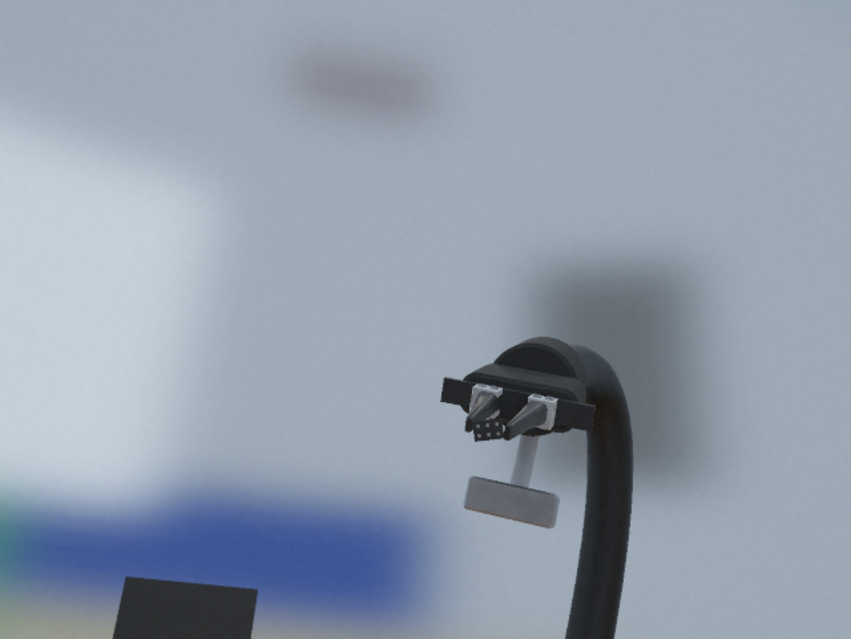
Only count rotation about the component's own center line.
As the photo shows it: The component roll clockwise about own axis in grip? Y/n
no
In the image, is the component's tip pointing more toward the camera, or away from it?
toward
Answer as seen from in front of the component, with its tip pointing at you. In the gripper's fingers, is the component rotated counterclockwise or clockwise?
counterclockwise
